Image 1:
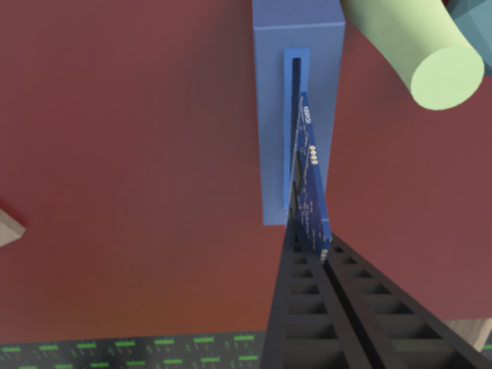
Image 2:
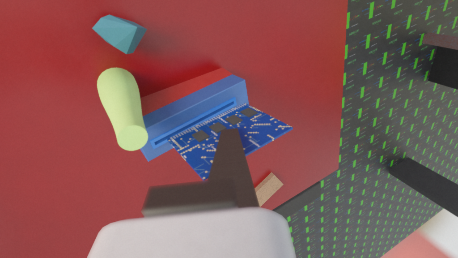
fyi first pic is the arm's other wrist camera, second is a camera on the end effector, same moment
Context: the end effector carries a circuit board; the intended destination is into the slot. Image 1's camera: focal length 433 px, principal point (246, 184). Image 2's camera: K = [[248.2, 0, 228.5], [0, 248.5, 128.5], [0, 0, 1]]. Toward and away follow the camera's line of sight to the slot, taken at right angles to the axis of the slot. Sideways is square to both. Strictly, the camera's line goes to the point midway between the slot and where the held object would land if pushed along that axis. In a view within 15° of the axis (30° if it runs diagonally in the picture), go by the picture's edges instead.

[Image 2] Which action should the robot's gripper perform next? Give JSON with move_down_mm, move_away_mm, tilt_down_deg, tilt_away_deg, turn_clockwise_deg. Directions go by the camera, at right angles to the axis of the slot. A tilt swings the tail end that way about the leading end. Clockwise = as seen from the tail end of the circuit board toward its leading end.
{"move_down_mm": 6.3, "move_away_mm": -3.9, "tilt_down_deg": 1, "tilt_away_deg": 1, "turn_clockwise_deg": -3}
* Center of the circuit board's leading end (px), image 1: (293, 170)
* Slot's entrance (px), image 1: (294, 144)
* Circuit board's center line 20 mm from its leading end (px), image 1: (299, 214)
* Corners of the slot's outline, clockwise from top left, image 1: (292, 59), (301, 58), (295, 204), (289, 205)
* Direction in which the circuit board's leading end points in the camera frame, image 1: [-0.02, -0.76, 0.65]
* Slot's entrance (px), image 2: (197, 121)
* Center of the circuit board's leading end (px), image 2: (208, 120)
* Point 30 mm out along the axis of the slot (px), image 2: (218, 138)
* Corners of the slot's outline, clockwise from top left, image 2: (154, 142), (233, 101), (233, 104), (156, 145)
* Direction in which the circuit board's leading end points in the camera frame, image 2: [-0.56, -0.39, 0.73]
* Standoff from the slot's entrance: 5 mm
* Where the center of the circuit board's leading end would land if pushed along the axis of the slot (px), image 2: (205, 117)
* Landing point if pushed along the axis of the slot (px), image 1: (292, 159)
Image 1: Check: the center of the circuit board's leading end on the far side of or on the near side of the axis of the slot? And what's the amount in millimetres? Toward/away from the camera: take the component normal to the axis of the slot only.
Far side, 7 mm
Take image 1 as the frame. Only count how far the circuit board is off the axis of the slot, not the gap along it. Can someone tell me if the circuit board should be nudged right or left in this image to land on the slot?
It should be nudged right.
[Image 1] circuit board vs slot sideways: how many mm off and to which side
1 mm, left
